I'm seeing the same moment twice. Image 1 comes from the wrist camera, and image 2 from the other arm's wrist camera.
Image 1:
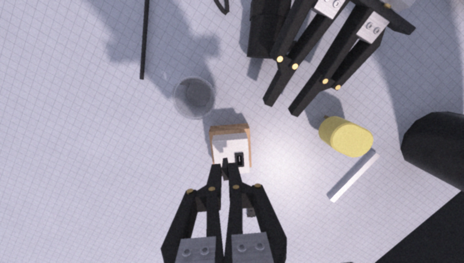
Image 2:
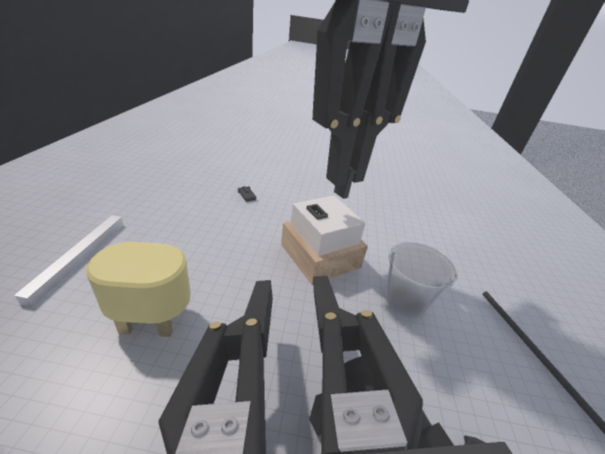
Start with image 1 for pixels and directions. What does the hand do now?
Tilt the held object's rear end 2° to the right, pivoting on its tip. Twist it 5° clockwise, as seen from its rear end. Move the held object 14 mm to the right and 5 mm away from the viewer. Then guide it straight in.
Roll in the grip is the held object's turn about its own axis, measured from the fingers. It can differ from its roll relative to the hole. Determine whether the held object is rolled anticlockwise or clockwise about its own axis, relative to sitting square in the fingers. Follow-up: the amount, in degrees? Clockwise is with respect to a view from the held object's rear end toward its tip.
Anticlockwise, 6°
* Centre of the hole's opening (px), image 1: (239, 160)
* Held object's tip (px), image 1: (226, 162)
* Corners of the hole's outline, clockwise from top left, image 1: (236, 155), (241, 155), (242, 165), (237, 165)
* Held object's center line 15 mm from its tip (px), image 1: (225, 170)
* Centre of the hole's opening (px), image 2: (317, 210)
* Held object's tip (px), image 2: (340, 195)
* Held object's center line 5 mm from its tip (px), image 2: (342, 188)
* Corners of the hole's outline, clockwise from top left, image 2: (310, 206), (316, 205), (324, 213), (318, 215)
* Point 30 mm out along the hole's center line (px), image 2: (323, 171)
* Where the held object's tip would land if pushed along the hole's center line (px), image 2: (337, 210)
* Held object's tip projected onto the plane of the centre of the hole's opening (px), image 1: (226, 156)
